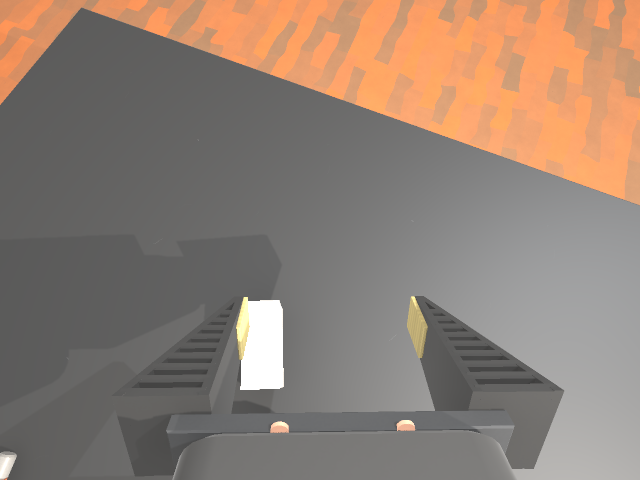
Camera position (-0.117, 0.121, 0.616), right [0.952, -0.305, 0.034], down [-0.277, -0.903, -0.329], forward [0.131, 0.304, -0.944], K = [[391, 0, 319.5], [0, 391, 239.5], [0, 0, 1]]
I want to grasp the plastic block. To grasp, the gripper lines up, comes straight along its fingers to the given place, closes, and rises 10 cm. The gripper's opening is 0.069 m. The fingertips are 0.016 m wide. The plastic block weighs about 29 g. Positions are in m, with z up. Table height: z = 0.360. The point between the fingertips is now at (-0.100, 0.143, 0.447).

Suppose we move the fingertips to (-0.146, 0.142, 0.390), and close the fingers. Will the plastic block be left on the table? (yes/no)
no
